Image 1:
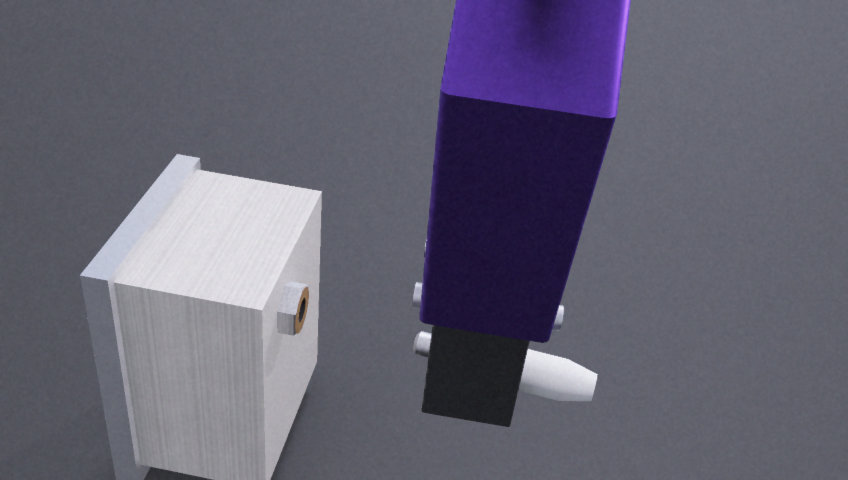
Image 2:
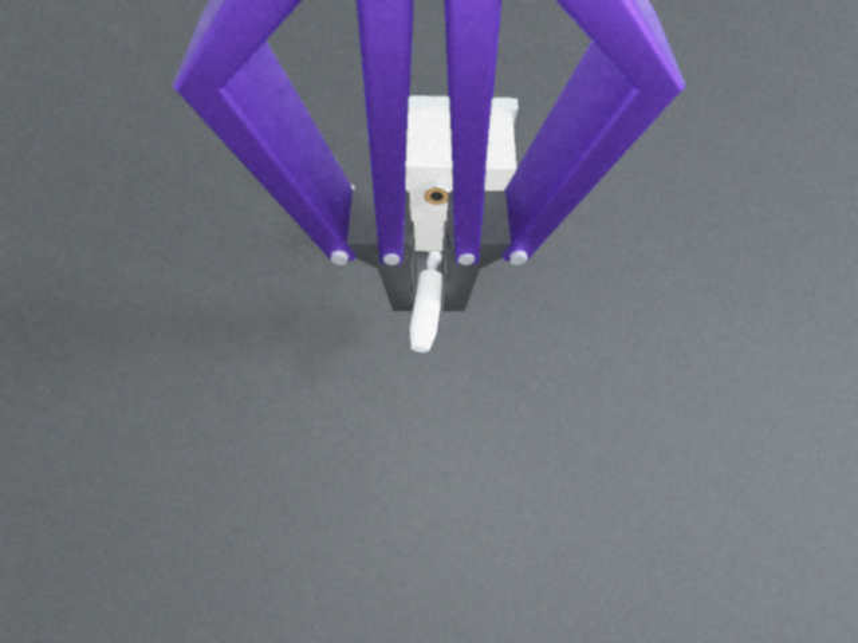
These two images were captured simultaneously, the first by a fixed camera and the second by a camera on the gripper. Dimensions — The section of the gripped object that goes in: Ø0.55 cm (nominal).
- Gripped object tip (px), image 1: (415, 341)
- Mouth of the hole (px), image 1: (302, 310)
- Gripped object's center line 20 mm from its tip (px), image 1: (499, 363)
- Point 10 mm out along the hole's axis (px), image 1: (344, 317)
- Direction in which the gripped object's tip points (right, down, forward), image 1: [-0.96, -0.23, 0.17]
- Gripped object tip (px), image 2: (435, 253)
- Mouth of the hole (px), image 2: (436, 196)
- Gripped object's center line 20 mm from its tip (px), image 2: (428, 296)
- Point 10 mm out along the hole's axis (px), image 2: (436, 215)
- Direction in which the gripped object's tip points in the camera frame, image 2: [0.14, -0.90, 0.40]
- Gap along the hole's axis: 27.0 mm
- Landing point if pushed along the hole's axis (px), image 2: (437, 201)
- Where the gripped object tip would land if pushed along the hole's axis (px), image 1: (302, 320)

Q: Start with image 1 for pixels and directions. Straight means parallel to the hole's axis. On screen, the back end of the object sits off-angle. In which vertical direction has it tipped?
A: Down

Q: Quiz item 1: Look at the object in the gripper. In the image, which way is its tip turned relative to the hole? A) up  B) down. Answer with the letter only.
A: A

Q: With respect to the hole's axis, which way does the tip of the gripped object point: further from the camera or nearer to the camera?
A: Further

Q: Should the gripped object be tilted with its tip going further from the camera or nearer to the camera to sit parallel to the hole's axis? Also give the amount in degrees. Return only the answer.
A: 5 degrees nearer

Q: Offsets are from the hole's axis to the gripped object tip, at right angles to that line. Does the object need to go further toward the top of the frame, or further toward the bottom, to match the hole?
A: Further toward the top

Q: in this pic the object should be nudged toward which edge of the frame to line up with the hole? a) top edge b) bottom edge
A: a

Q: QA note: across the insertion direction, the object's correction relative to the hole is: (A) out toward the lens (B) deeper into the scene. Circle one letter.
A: A

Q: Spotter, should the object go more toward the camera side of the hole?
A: Yes

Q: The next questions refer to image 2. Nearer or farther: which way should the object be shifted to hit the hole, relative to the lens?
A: Nearer

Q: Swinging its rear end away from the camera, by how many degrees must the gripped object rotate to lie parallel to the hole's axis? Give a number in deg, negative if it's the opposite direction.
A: 0

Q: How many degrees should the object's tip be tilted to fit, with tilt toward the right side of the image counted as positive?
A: -6°

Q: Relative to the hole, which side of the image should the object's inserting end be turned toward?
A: Left
